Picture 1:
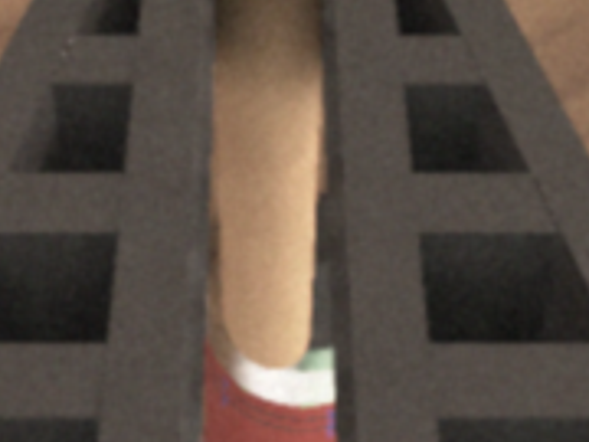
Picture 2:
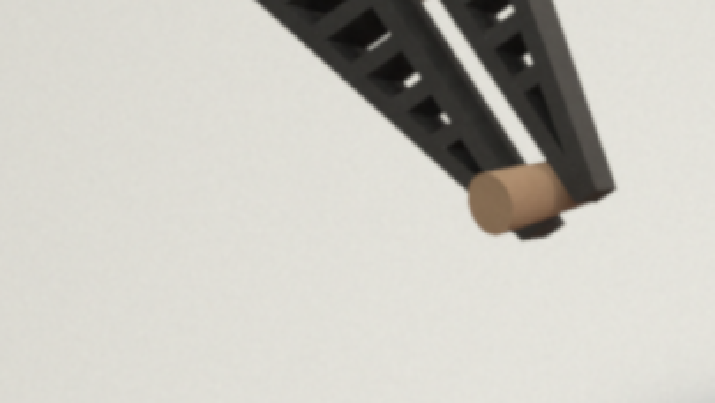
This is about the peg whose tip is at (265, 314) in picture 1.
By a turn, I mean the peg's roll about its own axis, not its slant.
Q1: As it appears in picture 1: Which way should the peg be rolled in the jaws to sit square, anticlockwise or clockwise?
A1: Clockwise
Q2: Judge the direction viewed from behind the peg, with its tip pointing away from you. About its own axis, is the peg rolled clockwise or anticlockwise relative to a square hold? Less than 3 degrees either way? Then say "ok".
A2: Anticlockwise
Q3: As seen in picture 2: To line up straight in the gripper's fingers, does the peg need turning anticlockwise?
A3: Yes
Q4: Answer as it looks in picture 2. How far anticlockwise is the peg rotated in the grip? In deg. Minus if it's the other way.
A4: -18
